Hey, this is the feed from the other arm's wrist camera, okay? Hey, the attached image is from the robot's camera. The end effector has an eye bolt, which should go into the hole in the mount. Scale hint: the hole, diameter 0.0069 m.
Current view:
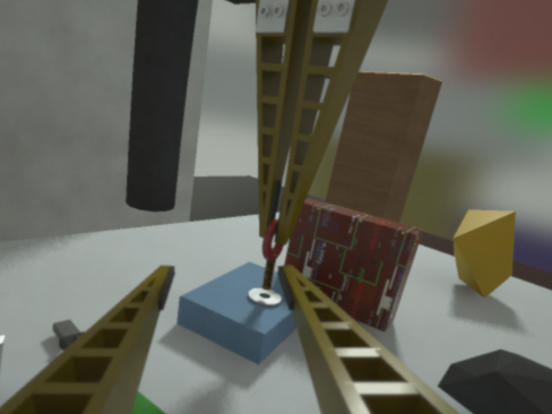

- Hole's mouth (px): [264, 295]
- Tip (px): [266, 288]
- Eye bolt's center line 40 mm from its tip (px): [277, 223]
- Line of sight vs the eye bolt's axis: 70°
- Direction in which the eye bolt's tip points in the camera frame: [-0.13, 0.95, 0.27]
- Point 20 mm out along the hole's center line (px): [270, 265]
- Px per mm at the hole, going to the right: 1.7
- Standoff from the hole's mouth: 6 mm
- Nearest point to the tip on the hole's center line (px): [266, 286]
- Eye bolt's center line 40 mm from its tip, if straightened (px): [278, 225]
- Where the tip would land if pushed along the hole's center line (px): [264, 297]
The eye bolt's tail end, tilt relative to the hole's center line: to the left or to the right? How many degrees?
Left, 1°
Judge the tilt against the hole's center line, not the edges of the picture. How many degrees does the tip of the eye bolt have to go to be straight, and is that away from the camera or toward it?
5°, away from the camera
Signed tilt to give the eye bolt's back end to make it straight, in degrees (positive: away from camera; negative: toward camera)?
-5°
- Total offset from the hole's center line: 3 mm
